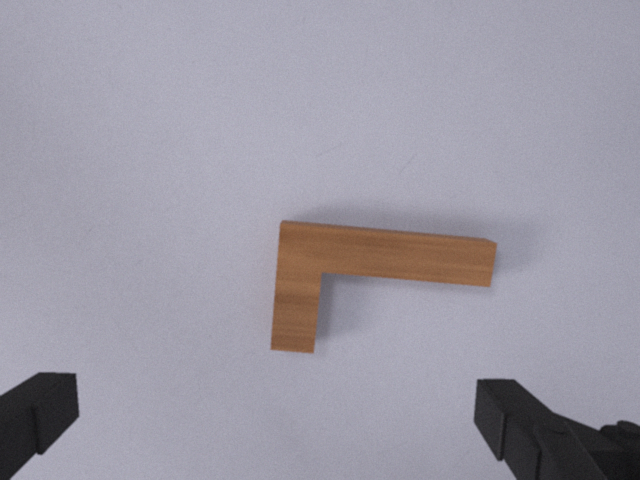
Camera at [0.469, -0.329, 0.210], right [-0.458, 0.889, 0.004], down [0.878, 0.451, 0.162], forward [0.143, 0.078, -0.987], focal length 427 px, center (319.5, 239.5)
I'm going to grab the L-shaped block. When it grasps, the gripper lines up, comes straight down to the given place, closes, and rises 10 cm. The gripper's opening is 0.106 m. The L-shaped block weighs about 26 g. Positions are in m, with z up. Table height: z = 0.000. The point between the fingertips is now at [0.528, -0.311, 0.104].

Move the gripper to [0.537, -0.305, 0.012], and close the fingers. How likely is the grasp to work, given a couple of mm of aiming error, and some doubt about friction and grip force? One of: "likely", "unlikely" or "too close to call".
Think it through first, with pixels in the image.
Open fingertips: [188, 316] and [406, 319]
Their height above the table: 0.012 m
Way in: clear.
The fingers overlap it by 0.003 m from their tips.
Width at the pads: 0.021 m
Once gripped, the pads press on it head-on.
Weight: about 26 g
Center of mass: [358, 268], 0.039 m horizontally from the middle of where it's gripped
The pads can hold that.
Answer: likely
